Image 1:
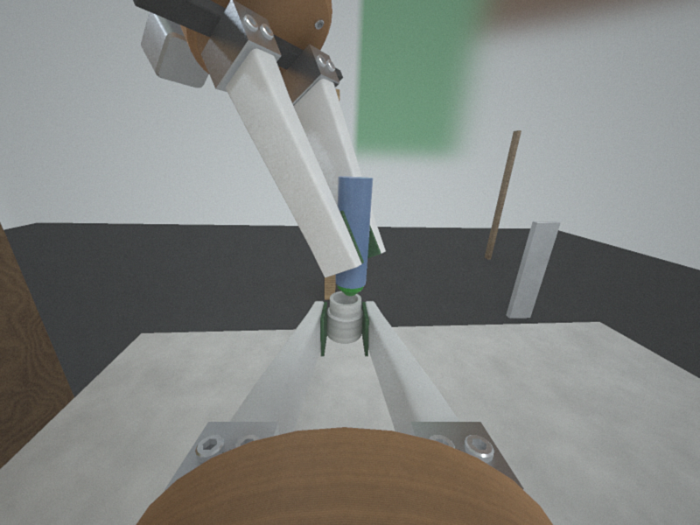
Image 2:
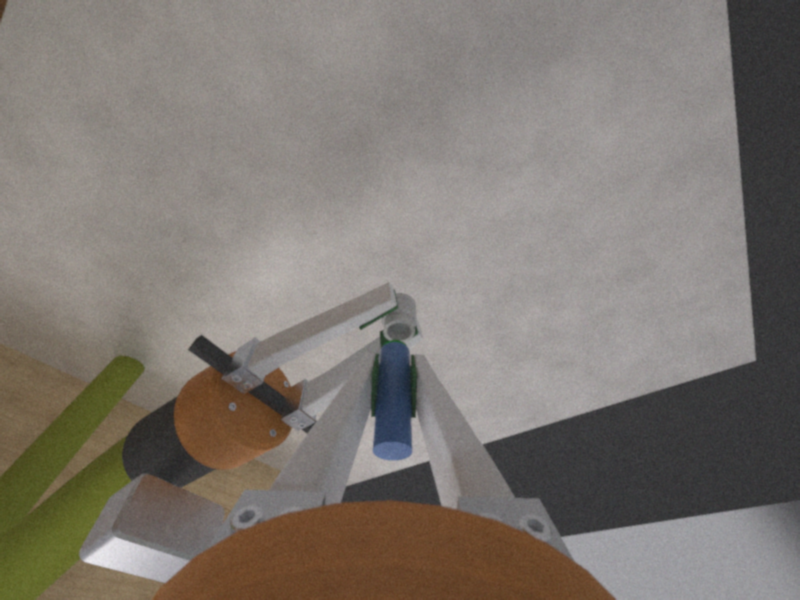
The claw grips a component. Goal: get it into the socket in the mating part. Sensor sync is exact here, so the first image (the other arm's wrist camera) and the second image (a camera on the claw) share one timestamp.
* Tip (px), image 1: (350, 293)
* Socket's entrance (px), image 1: (345, 298)
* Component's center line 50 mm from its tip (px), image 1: (354, 201)
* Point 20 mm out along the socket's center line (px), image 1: (347, 265)
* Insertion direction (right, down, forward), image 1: [-0.04, 0.94, 0.35]
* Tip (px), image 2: (395, 343)
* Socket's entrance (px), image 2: (399, 331)
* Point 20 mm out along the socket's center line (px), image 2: (398, 358)
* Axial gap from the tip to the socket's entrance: 0.0052 m
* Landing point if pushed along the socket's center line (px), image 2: (395, 336)
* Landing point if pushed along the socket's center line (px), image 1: (349, 301)
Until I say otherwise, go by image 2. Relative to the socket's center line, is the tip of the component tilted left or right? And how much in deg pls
0 degrees
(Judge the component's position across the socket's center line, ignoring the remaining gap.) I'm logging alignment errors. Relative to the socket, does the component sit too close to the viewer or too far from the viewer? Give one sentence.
It sits too far from the viewer.
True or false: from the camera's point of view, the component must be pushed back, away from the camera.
False
